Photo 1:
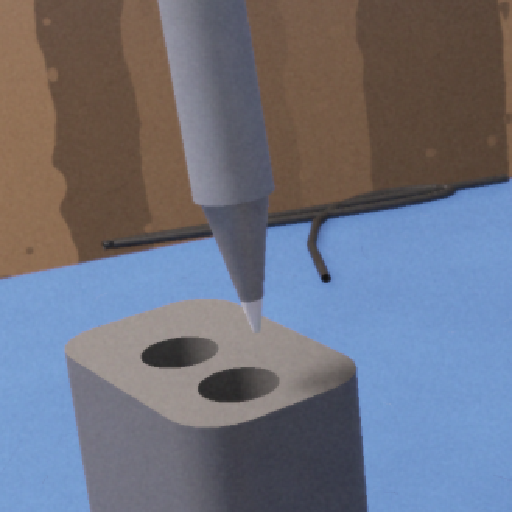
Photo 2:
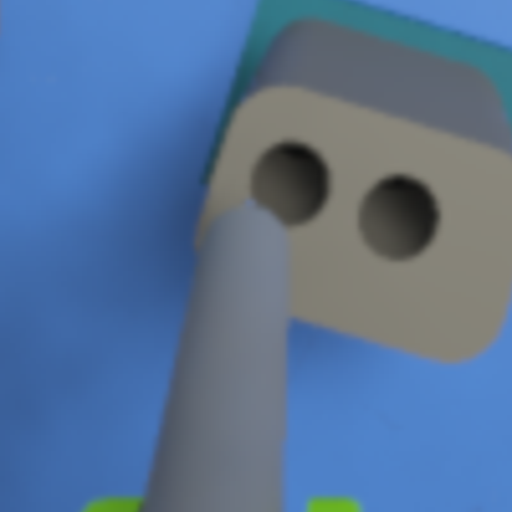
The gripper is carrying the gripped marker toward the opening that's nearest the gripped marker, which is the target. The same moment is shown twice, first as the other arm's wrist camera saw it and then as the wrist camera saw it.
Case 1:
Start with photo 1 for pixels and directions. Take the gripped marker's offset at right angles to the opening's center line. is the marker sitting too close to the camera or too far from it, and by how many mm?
too close to the camera, 3.7 mm
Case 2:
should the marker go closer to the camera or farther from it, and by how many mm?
farther from the camera, 3.7 mm
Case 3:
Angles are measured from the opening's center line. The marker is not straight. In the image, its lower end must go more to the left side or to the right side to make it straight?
left
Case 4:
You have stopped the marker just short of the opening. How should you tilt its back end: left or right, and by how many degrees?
Right, 3.2°
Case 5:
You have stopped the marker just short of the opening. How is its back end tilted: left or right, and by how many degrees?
Left, 3.2°
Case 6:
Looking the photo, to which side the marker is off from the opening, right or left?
Right
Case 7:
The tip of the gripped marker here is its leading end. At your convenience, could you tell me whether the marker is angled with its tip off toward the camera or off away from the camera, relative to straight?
Toward
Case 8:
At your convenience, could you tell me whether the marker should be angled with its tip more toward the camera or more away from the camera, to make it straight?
Away
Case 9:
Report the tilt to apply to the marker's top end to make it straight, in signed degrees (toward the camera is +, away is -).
+2.7°
